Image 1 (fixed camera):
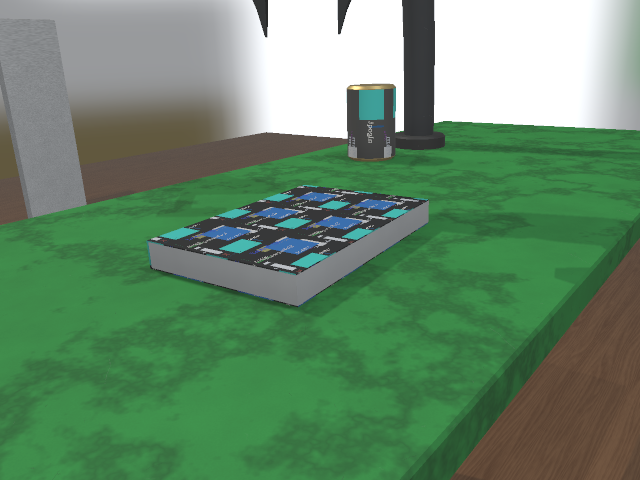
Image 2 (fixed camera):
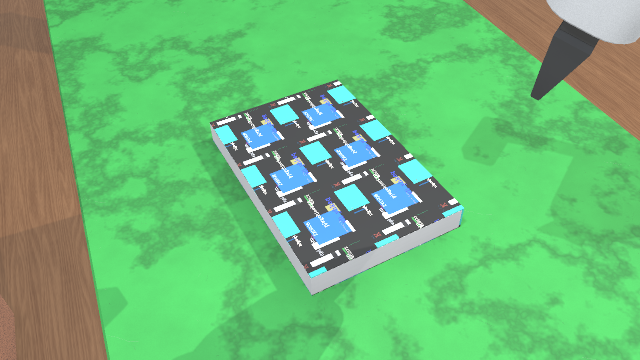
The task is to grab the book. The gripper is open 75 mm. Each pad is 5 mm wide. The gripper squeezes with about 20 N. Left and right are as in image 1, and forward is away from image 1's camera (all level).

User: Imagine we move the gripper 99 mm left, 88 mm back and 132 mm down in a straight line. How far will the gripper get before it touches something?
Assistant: All the way
